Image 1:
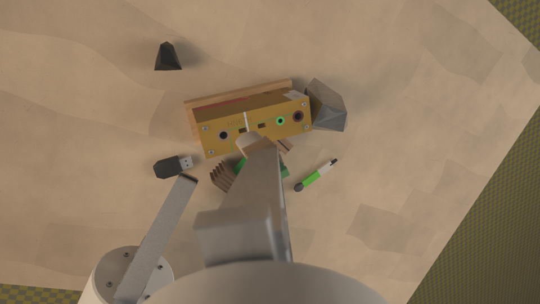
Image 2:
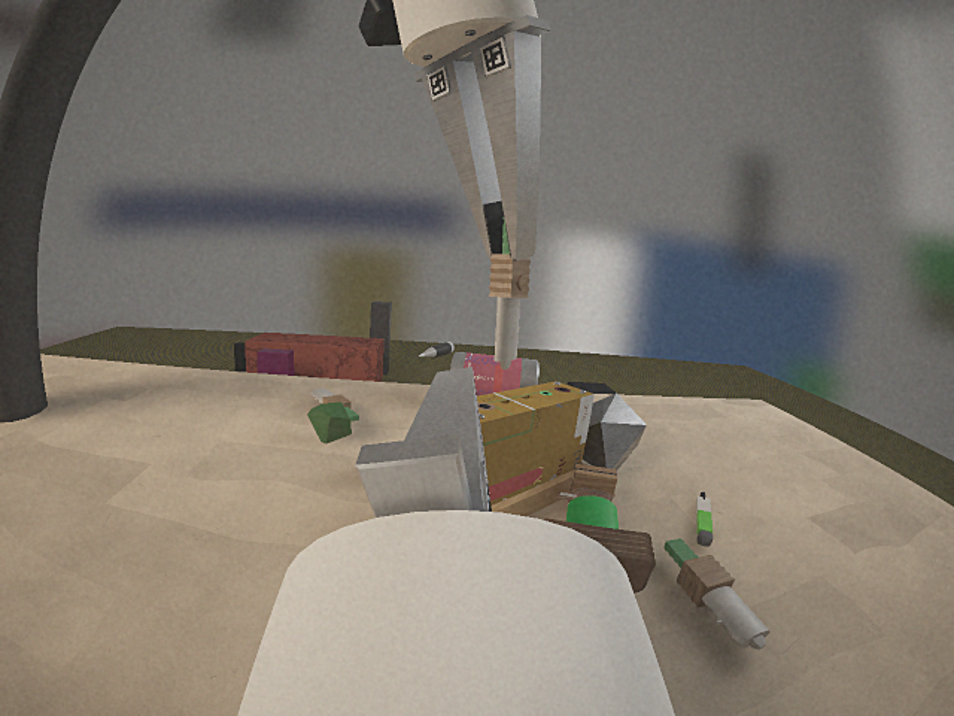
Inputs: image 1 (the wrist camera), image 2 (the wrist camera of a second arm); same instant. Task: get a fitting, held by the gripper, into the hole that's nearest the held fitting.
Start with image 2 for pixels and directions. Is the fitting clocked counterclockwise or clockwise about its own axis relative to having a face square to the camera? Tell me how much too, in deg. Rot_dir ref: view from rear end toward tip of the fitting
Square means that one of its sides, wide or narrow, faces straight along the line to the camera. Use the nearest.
Unclear from this view: probably between 61° clockwise and 4° clockwise. I'd look again from closer, or from another side.
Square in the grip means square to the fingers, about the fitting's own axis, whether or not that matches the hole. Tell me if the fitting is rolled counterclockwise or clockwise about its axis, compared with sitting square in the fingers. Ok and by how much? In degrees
Hard to tell from this view: somewhere between 7° counterclockwise and 37° counterclockwise. I'd look again from closer, or from another side.
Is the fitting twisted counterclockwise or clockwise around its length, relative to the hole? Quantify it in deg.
Unclear from this view: probably between 11° clockwise and 19° counterclockwise. A closer look or another angle would help.
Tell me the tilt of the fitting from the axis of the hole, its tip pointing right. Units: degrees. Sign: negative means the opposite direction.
2
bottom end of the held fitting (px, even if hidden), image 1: [244, 136]
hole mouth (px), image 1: [243, 130]
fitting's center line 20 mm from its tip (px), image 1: [251, 143]
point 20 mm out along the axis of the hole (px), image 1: [248, 137]
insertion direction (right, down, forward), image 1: [-0.31, -0.36, 0.88]
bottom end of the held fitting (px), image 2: [505, 369]
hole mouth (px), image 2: [507, 401]
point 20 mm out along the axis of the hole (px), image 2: [511, 366]
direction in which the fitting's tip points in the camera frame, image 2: [-0.04, 0.98, 0.19]
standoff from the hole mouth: 18.7 mm
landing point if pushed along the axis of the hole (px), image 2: [501, 401]
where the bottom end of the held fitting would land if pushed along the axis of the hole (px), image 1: [239, 129]
